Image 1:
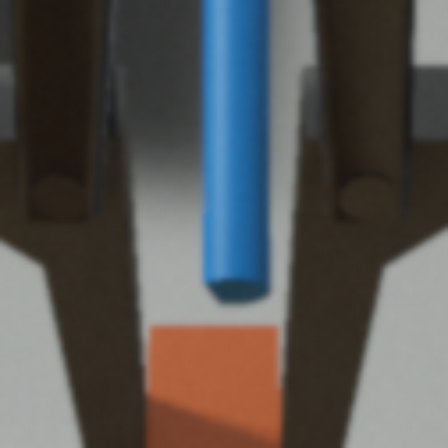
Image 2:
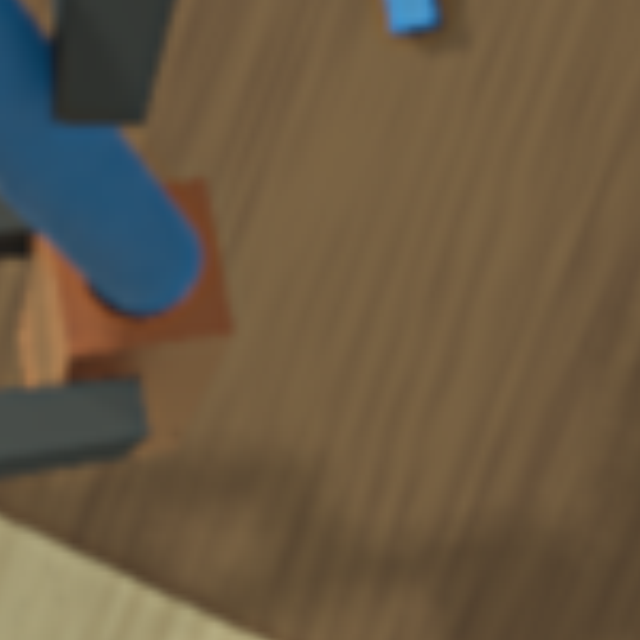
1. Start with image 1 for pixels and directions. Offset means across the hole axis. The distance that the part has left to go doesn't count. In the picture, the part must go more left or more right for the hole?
More left
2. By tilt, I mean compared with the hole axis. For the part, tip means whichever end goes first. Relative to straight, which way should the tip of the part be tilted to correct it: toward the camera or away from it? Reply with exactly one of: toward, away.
toward
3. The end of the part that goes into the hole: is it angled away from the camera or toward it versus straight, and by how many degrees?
Away from the camera, 18°
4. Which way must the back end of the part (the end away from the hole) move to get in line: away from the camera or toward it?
Away from the camera
